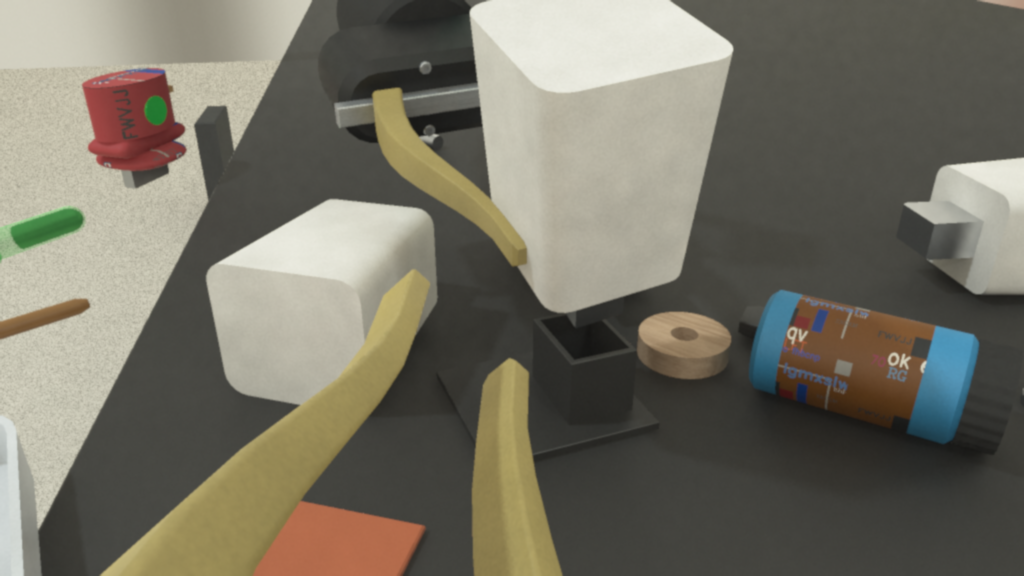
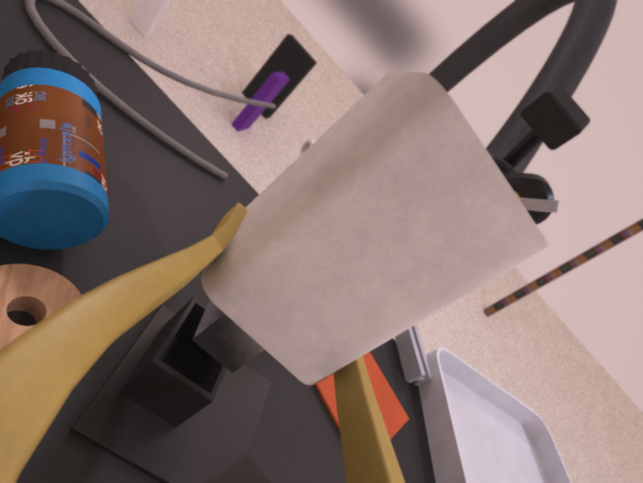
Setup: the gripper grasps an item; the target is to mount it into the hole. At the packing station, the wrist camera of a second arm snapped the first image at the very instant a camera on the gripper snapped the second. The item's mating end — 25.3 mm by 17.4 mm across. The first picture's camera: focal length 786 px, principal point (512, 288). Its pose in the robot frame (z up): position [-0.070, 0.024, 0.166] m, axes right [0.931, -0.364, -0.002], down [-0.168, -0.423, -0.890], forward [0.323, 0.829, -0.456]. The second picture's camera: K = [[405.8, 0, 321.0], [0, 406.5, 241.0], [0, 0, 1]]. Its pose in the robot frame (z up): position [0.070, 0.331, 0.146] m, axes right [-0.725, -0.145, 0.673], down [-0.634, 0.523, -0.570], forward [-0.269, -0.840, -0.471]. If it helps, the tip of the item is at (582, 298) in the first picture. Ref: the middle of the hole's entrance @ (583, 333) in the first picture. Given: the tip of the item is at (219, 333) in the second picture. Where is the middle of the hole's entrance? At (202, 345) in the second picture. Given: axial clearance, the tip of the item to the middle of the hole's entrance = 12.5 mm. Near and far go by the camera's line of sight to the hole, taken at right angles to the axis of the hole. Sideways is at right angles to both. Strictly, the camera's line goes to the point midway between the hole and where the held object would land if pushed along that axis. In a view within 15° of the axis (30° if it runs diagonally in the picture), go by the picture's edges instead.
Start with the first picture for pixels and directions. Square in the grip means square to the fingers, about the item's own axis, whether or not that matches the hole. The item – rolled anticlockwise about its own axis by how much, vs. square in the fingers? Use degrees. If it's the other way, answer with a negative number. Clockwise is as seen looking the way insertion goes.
0
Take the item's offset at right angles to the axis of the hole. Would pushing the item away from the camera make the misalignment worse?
Yes
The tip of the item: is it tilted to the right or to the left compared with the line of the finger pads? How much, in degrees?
4 degrees right
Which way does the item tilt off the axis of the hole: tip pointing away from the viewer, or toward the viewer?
Away
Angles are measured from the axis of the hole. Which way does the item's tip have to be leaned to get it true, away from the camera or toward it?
Toward
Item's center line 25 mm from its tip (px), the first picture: (585, 241)
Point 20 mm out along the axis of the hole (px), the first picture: (585, 281)
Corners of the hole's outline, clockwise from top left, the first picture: (539, 320), (591, 309), (629, 347), (574, 359)
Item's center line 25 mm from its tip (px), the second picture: (274, 291)
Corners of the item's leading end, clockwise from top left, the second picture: (210, 298), (242, 327), (230, 372), (192, 339)
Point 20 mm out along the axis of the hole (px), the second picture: (234, 318)
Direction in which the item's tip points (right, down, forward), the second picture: [-0.77, 0.60, 0.23]
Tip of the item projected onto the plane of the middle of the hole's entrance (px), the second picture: (200, 349)
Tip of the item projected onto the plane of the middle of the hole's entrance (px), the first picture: (580, 330)
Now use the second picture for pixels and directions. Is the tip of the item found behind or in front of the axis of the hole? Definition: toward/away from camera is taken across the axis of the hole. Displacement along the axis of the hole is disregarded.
In front
